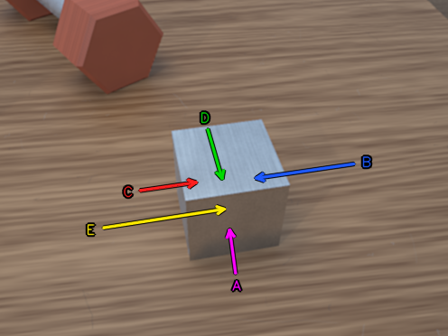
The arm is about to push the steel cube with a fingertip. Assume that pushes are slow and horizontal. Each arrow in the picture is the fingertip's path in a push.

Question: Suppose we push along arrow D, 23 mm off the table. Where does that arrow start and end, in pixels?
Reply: From (207, 129) to (222, 178)

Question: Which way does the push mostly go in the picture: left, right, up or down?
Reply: down

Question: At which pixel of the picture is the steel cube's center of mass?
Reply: (226, 189)

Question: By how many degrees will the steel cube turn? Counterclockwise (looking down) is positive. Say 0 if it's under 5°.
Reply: 0
